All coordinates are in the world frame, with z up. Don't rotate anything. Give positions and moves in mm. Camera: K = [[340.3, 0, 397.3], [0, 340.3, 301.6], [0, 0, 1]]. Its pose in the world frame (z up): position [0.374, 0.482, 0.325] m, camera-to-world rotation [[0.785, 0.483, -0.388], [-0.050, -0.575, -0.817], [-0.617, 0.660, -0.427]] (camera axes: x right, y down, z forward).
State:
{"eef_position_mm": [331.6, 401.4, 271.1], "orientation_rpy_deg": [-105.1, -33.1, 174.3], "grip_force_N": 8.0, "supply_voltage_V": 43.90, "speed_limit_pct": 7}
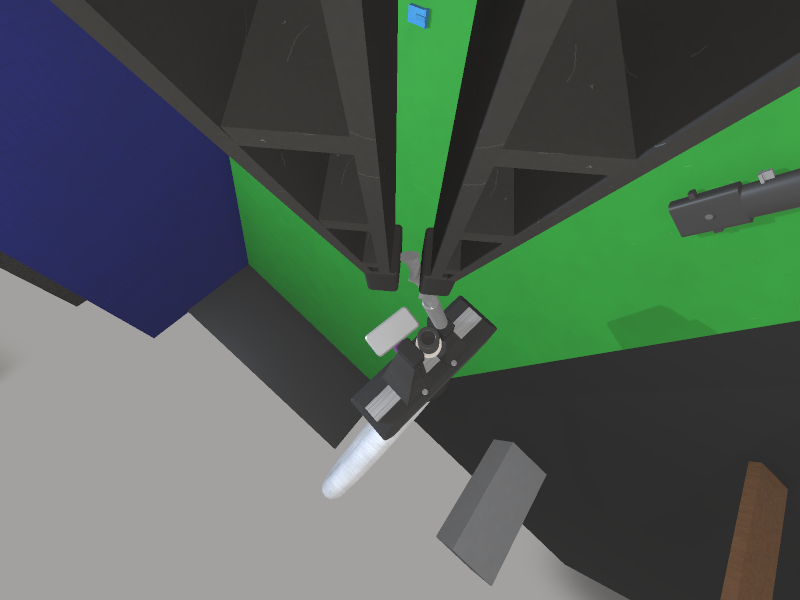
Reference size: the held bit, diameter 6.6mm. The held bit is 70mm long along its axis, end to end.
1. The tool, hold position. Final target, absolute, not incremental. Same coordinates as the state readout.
[331.6, 401.4, 271.1]

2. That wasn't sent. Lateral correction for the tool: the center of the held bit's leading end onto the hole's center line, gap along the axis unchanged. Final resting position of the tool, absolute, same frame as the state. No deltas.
[327.1, 400.9, 275.3]
